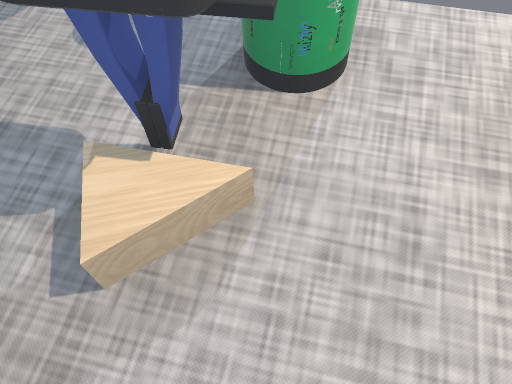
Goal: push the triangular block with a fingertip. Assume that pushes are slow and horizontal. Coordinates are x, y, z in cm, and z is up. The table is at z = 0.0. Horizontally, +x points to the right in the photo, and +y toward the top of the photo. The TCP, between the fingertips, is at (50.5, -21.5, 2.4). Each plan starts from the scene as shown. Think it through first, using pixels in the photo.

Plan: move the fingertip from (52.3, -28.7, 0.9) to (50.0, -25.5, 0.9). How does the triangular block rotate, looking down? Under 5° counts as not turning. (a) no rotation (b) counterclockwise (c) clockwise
Center of mass: (148, 204)
Path: (197, 278) to (154, 217)
Looking along the push, its line passes 0.1 cm left of the center of mass.
That leaves almost no lever to turn it.
Answer: a

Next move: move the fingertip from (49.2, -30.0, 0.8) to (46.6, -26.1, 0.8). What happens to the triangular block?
Center of mass: (148, 204)
Path: (124, 309) to (84, 229)
Looking along the push, its line passes 3.2 cm left of the center of mass.
Pushing on the left turns it clockwise.
Answer: It slides, and turns clockwise by about 50° (seen from above).
